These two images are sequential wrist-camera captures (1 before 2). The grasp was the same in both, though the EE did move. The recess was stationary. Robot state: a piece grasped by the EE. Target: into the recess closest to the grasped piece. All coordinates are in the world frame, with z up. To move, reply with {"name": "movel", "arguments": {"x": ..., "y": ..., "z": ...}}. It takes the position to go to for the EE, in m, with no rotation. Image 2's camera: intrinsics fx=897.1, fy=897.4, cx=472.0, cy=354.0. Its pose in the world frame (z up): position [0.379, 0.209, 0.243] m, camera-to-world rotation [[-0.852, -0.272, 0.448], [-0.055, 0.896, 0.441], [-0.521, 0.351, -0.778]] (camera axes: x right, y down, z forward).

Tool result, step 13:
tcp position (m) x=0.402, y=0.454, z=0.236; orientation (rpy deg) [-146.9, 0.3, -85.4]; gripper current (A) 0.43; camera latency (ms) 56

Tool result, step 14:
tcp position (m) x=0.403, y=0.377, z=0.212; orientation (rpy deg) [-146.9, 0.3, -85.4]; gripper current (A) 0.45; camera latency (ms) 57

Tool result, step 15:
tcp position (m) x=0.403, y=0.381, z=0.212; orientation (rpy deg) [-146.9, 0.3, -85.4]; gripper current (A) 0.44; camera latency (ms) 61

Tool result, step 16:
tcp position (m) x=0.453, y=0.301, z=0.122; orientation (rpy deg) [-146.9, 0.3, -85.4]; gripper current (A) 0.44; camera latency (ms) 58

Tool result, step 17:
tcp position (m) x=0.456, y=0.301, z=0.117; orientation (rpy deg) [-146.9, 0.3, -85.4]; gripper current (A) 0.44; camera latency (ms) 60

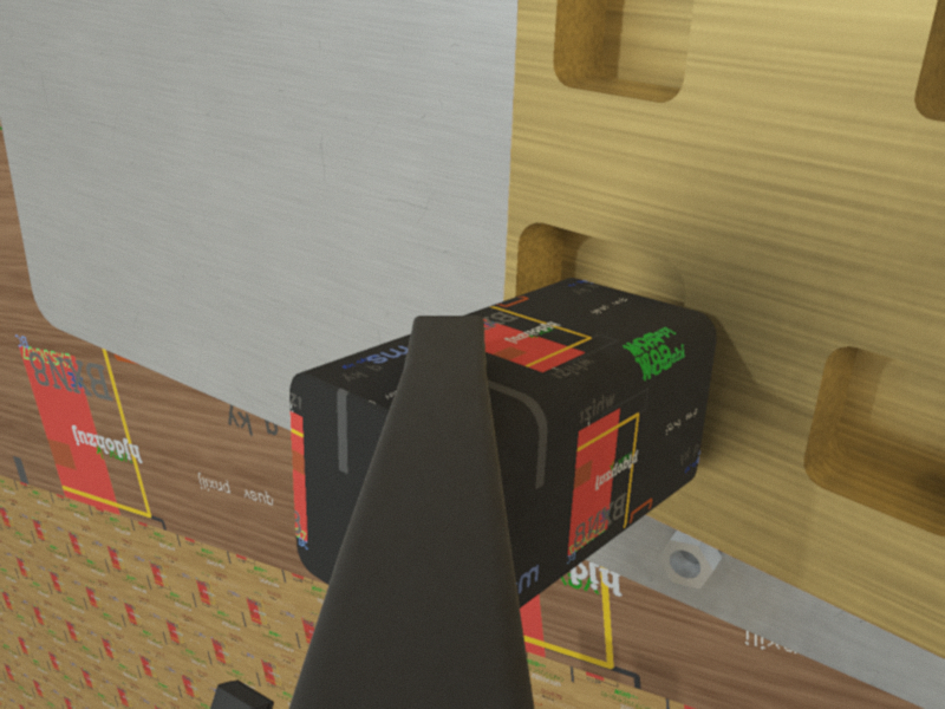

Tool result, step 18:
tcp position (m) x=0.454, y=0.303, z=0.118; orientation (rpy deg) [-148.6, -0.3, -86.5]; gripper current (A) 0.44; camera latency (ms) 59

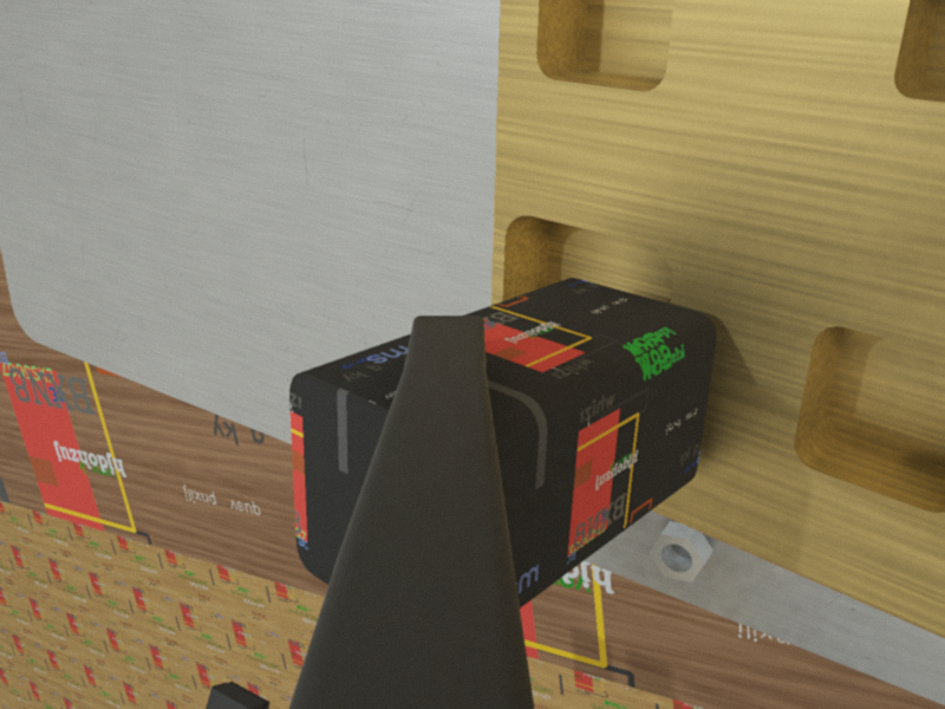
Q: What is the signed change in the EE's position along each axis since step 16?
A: x=0.001, y=0.002, z=-0.004

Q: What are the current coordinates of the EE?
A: x=0.454, y=0.303, z=0.118
